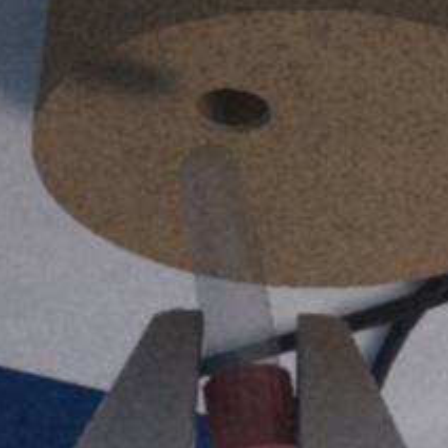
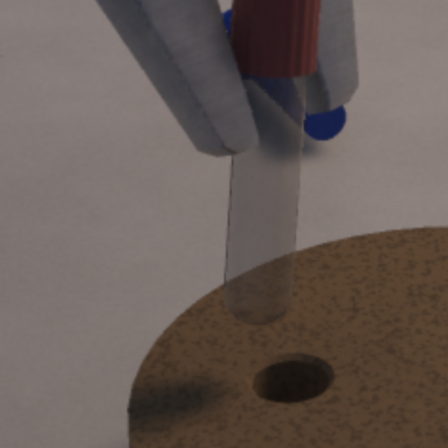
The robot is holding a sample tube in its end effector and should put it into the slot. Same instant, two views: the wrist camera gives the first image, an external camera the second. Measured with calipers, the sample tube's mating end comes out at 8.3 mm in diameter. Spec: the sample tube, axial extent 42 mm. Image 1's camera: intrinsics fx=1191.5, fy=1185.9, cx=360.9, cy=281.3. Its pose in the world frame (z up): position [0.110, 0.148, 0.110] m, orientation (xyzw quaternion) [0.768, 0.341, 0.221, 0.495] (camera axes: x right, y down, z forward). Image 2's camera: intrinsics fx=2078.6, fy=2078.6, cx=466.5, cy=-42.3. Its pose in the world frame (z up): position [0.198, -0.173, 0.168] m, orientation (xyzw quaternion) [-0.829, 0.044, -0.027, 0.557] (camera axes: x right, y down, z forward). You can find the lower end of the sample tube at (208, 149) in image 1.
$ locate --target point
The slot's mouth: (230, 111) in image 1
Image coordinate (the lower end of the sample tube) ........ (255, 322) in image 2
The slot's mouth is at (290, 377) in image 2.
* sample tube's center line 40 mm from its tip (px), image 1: (257, 443)
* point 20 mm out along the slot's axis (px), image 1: (223, 246)
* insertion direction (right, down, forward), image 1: [0.00, -0.91, 0.41]
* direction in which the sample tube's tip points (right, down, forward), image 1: [-0.19, -0.88, 0.43]
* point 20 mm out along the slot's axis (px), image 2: (284, 235)
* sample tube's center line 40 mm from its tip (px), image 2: (276, 3)
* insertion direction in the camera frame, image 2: [0.00, 0.93, 0.38]
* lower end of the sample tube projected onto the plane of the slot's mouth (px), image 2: (258, 376)
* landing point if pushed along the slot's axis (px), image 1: (211, 97)
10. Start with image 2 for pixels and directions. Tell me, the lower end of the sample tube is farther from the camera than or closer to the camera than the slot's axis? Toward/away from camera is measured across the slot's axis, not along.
farther
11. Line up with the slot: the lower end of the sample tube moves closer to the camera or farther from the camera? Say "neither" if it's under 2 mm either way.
neither
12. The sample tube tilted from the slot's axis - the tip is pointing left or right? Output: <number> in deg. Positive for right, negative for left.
-6
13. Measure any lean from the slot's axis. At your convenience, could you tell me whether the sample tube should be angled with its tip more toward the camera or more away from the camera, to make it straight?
Away
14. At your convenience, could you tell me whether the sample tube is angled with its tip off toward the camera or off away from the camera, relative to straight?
Toward
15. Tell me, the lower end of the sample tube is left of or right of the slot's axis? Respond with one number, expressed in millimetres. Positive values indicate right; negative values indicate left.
-3.9
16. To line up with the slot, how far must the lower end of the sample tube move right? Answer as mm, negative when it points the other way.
3.9
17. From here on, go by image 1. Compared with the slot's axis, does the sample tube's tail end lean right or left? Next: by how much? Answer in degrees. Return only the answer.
right, 11°
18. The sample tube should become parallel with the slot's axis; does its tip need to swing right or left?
right
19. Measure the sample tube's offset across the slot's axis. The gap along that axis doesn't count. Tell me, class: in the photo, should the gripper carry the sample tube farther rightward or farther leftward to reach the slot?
It should carry it farther rightward.
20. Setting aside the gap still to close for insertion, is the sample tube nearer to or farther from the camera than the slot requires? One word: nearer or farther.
nearer
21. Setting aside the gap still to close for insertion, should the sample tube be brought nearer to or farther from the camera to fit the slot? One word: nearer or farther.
farther
